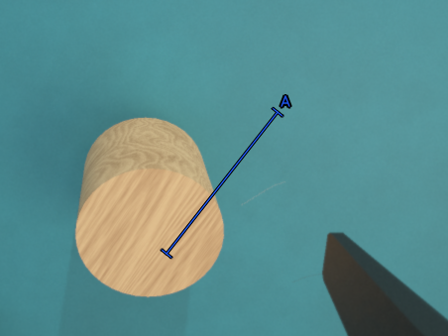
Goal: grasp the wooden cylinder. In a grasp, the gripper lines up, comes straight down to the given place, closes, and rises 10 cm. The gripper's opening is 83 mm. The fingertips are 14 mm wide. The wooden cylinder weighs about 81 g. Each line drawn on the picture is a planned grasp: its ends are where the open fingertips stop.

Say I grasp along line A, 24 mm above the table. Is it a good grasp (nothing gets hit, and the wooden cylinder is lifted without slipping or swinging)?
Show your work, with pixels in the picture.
Open fingertips: (166, 253) and (277, 112)
Way in: a finger hits the wooden cylinder at (160, 288).
Answer: No
